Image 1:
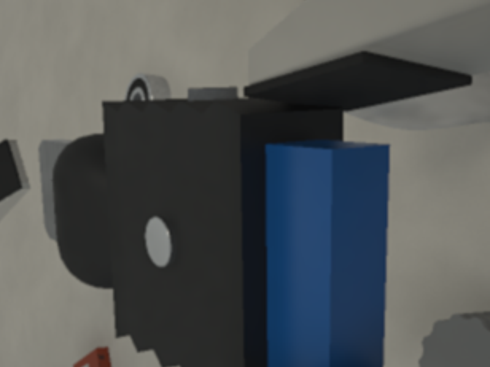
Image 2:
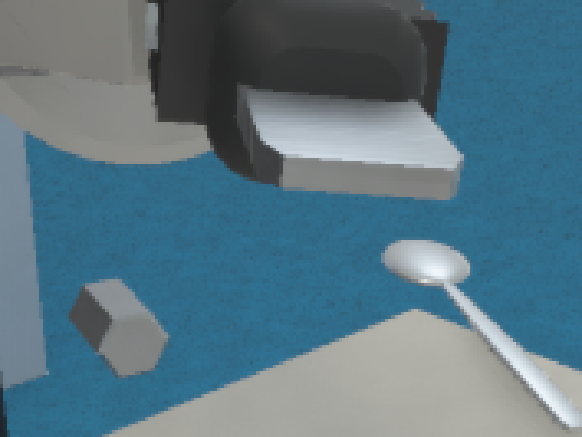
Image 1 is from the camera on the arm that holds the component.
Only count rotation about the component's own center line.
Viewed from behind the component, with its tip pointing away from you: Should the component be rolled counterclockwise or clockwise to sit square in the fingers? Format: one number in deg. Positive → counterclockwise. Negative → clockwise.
-8

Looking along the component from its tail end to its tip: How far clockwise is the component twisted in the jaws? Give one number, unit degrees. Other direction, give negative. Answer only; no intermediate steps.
-8

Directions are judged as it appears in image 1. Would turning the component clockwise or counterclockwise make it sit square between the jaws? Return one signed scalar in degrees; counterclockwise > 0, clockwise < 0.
-8

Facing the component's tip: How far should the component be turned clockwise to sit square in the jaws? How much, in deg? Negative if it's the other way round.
-8
